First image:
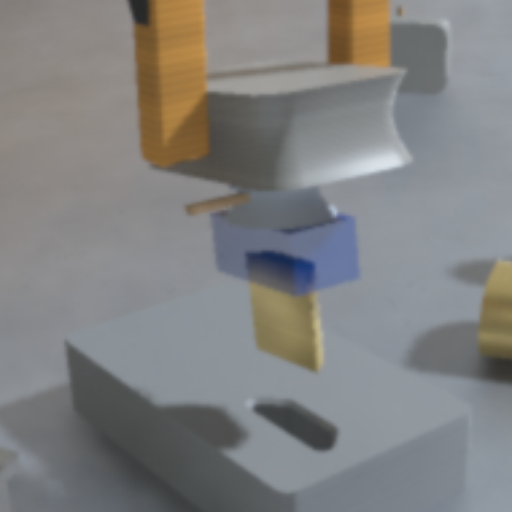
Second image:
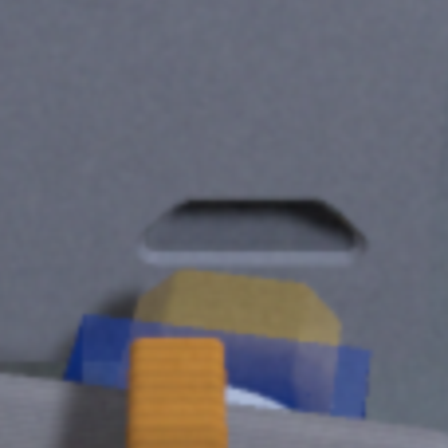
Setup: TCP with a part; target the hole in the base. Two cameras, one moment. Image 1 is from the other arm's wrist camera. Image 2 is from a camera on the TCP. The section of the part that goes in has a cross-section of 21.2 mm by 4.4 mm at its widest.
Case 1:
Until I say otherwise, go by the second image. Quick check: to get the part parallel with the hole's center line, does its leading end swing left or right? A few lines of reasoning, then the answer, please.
Leading end at [241, 292]
10 mm back along its center line: [230, 349]
If it were straight, that would be at [244, 351]
The difference has a component of 14.4 px left
At about 10.1 px/mm, that's 14.4 / 10.1 = 1.4 mm
Its back end leans asin(1.4 / 10) = 8° that way, so its leading end points right
Answer: left
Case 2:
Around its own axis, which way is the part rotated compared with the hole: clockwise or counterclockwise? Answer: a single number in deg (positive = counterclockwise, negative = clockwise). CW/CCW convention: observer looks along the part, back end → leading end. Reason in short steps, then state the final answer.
Across its leading end, its midline runs from [147, 280] to [336, 303]
Matched to the hole, that would run from [147, 284] to [336, 300]
So it's rolled about 3° clockwise
Answer: -3
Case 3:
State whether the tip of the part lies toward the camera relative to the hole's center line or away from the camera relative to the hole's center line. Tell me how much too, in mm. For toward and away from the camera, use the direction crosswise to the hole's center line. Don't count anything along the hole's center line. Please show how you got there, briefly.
The second image: leading end at [241, 292], hole at [251, 231]
The first image: leading end at [294, 357], hole at [296, 420]
Let g be the gap along the axis, d the offset away from the second image's camera, and s the offset to the right in the second image
s ≈ -1.4 mm
In the second image it looks 6.2 mm out along the axis: 0.56 g + 0.83 d + 0.01 s = 6.2
In the first image it looks 12.1 mm out along the axis: 0.87 g - 0.33 d - 0.38 s = 12.1
Solving: g = 12.8 mm, d = -1.2 mm
Answer: toward, 1.2 mm
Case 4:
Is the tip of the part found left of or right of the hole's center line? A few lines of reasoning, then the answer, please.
Leading end at [241, 292], hole at [251, 231]
Gap along the axis ≈ 12.8 mm
Pushed straight in, it lands at [238, 223]
Its miss has a component of 13.2 px left
Scale that way ≈ 9.13 px/mm
Offset = 13.2 / 9.13 = 1.4 mm
Answer: left
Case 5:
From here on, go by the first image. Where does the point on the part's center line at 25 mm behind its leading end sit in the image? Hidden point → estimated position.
[282, 232]
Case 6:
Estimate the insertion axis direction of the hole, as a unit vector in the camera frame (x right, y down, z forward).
[0.00, 0.89, 0.45]
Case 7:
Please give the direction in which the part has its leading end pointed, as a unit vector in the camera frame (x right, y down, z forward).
[0.08, 0.94, 0.34]
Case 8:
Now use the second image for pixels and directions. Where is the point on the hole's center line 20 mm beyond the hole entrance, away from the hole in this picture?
[258, 342]
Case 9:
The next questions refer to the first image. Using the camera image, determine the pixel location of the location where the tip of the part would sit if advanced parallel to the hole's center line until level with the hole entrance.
[296, 415]
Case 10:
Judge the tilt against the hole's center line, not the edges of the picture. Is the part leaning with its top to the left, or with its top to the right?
Top to the left
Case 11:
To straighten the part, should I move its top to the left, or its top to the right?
Top to the right
